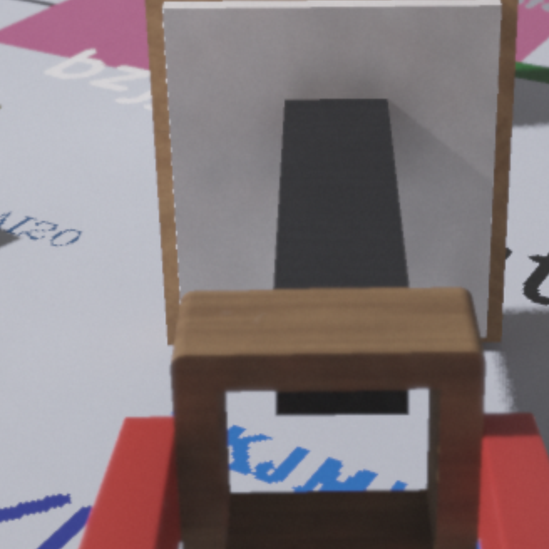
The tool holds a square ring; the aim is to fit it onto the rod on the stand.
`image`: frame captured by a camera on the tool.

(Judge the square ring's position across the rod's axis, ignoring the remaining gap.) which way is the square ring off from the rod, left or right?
left

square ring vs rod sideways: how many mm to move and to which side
1.7 mm, right

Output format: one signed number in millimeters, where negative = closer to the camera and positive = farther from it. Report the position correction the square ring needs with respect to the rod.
-2.3
